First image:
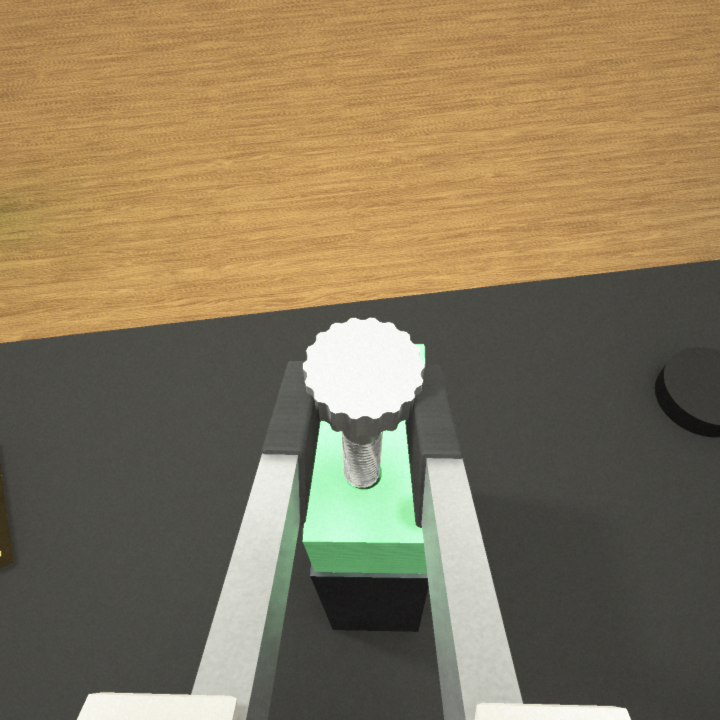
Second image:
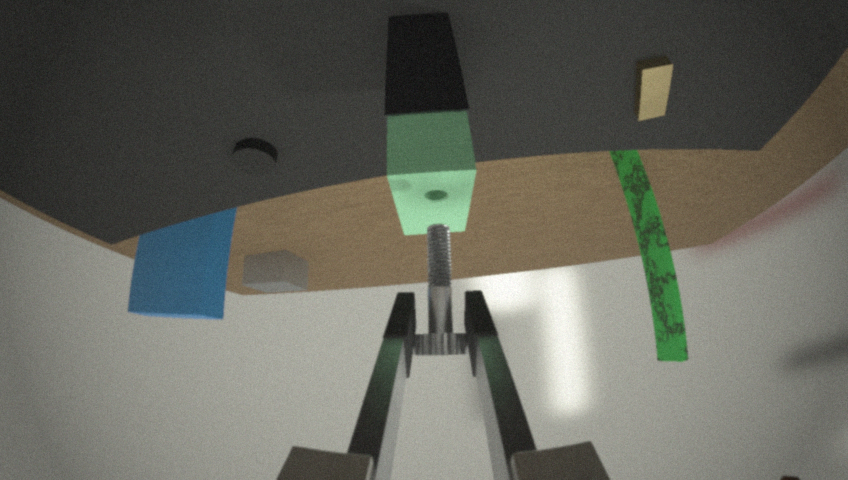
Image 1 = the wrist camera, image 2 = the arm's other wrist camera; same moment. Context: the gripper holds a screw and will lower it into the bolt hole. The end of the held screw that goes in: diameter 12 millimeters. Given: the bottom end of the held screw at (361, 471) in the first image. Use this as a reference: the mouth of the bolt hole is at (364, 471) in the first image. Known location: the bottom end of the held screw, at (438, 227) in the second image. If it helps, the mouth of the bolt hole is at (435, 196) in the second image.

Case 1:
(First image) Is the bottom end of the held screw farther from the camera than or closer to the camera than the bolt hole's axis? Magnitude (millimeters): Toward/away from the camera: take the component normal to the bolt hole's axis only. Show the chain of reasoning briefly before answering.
The first image: tip at (361, 471), bolt hole at (364, 471)
The second image: tip at (438, 227), bolt hole at (435, 196)
Let g be the gap along the axis, d the offset away from the first image's camera, and s the offset to the right in the first image
s ≈ -0.9 mm
In the first image it looks 0.2 mm out along the axis: 0.4 g + 0.92 d = 0.2
In the second image it looks 15.8 mm out along the axis: 0.88 g + 0.47 d + 0.04 s = 15.8
Solving: g = 23.3 mm, d = -9.9 mm
Final answer: 9.9 mm closer

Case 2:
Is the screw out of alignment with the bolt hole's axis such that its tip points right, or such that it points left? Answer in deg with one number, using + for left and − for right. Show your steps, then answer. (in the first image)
Tip at (361, 471)
50 mm back along its center line: (363, 391)
If it were straight, that would be at (354, 391)
The difference has a component of 9.1 px right
At about 3.95 px/mm, that's 9.1 / 3.95 = 2.3 mm
Its rear end leans asin(2.3 / 50) = 3° that way, so its tip points left
Final answer: 3
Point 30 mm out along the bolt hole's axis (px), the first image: (361, 434)
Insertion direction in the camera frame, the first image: [0.04, 0.56, 0.83]
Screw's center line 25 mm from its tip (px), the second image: (439, 276)
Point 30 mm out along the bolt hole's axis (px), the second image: (439, 247)
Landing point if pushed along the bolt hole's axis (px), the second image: (435, 188)
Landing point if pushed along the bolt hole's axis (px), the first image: (363, 497)
